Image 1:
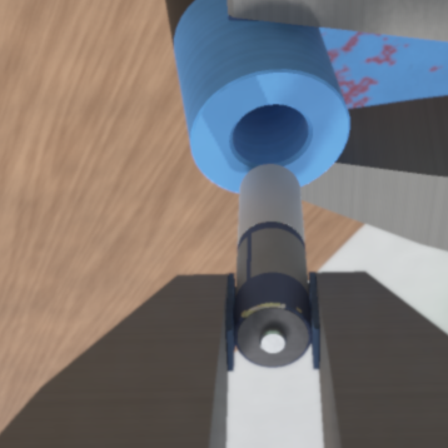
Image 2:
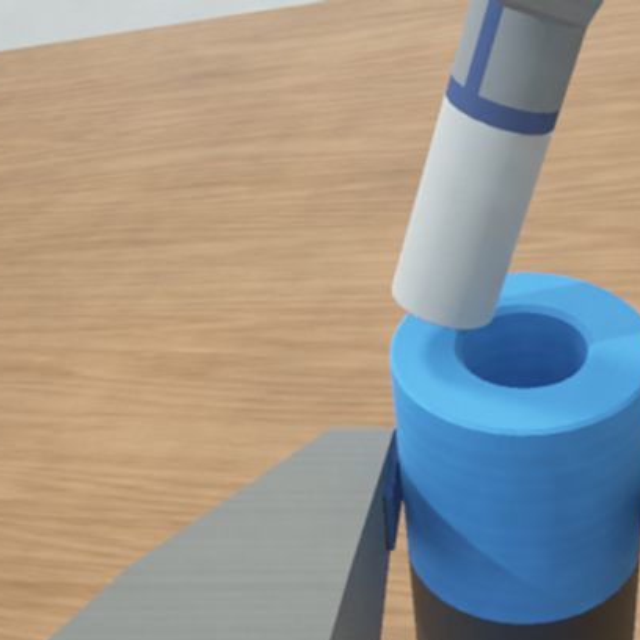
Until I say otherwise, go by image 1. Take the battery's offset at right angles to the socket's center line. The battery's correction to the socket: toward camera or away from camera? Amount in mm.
Toward camera, 7.9 mm.

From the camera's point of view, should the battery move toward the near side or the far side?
Toward the near side.

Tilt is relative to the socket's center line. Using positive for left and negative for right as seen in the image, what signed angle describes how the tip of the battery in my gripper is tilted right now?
-5°

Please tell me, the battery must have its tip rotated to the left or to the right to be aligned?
To the left.

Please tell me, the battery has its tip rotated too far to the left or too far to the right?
Too far to the right.

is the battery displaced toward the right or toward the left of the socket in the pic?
toward the left

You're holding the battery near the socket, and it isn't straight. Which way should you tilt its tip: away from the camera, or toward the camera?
toward
